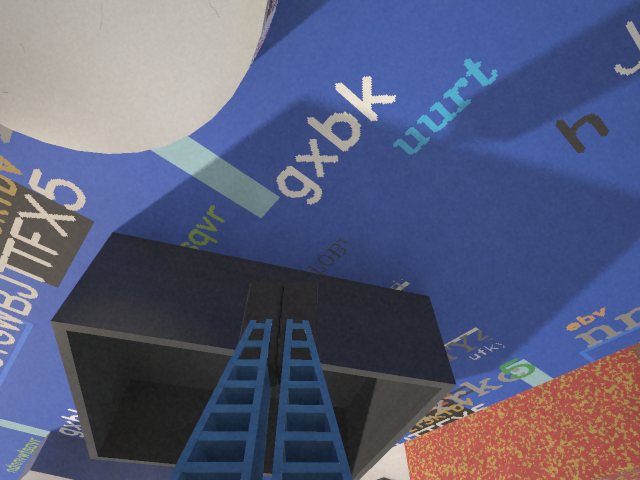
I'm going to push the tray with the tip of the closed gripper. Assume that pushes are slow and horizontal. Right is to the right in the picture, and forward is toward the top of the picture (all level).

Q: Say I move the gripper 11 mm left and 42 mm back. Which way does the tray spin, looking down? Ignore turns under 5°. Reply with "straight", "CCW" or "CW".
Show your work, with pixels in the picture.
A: The push goes from [284, 294] to [262, 364].
In the picture, it goes mostly down.
The center of mass is at [256, 367]. Projected to the push's height, it's at [250, 407].
The push's line passes through the center of mass.
Pushing down, through the center of mass, slides it with almost no turn.
Answer: straight

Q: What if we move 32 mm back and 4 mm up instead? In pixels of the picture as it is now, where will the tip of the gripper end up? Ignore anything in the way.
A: [288, 360]

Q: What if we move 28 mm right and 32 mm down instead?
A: [360, 235]

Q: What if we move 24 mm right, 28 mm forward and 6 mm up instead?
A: [364, 241]

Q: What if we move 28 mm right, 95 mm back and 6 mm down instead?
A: [351, 409]
